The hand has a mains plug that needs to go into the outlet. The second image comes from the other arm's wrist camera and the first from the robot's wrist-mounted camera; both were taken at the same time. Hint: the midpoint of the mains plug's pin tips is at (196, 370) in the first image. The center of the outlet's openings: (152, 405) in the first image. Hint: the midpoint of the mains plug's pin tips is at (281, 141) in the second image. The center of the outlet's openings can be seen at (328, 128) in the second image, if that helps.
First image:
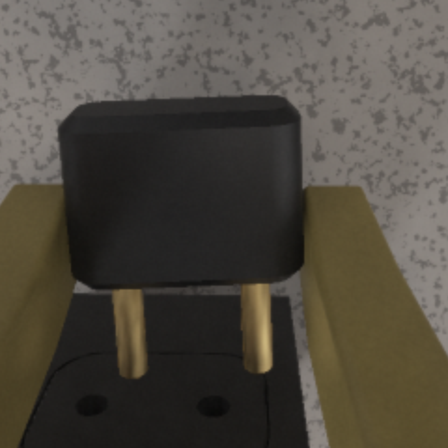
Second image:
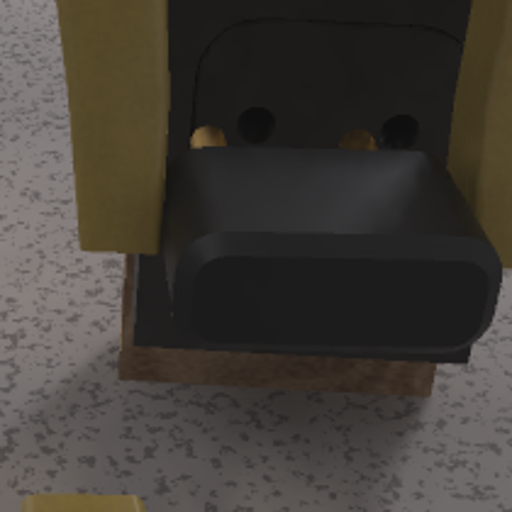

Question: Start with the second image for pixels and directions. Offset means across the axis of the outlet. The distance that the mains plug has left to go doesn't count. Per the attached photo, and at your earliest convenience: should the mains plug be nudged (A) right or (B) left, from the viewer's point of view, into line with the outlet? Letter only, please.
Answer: A
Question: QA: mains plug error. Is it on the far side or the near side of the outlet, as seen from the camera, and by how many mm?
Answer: Near side, 3.1 mm
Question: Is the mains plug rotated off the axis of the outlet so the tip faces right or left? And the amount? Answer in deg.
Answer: Left, 3°
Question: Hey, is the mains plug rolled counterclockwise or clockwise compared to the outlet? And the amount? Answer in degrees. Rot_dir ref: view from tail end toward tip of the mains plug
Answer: Counterclockwise, 1°
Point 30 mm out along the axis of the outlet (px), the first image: (149, 225)
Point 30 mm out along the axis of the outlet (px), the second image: (360, 230)
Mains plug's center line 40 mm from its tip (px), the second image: (336, 295)
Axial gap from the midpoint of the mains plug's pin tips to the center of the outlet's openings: 6.8 mm
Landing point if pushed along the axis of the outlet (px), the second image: (277, 121)
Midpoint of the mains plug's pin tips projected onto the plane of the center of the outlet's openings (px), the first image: (196, 408)
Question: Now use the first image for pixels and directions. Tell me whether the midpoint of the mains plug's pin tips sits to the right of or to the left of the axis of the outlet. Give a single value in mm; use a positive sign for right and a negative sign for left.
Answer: 6.7
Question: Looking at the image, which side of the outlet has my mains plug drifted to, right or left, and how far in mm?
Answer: Right, 6.7 mm
